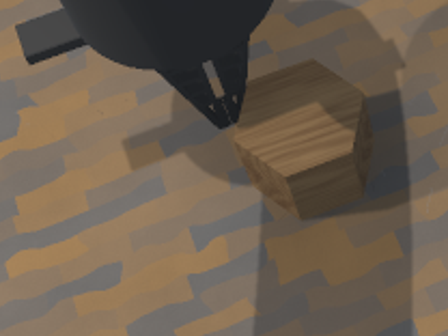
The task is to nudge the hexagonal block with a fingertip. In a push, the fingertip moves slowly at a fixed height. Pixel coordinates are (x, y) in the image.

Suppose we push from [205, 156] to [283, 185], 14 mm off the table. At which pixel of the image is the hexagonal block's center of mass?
[306, 140]

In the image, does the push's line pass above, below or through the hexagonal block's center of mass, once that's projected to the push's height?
Below it

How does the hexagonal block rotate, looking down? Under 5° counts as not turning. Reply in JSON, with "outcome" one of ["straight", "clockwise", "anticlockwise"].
{"outcome": "anticlockwise"}
